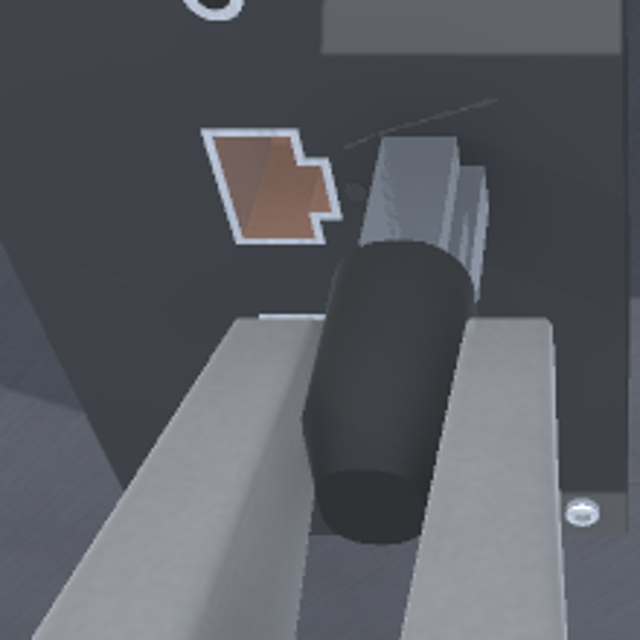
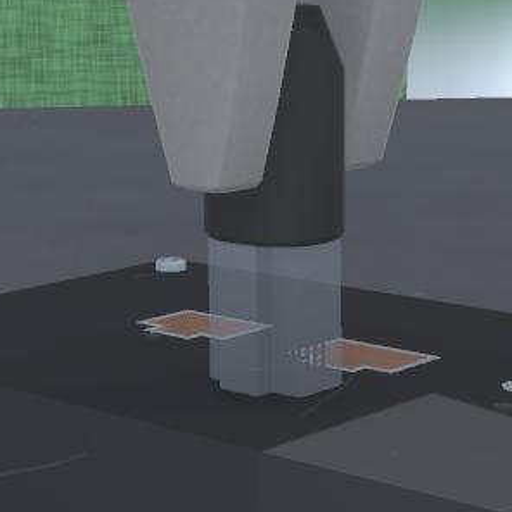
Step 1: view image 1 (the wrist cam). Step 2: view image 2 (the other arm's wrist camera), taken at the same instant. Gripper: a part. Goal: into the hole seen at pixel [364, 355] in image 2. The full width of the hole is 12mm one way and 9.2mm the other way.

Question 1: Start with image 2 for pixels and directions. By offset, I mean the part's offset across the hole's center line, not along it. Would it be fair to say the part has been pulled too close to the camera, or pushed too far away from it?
pulled
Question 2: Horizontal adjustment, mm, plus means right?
9.2 mm
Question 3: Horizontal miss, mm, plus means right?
-9.2 mm
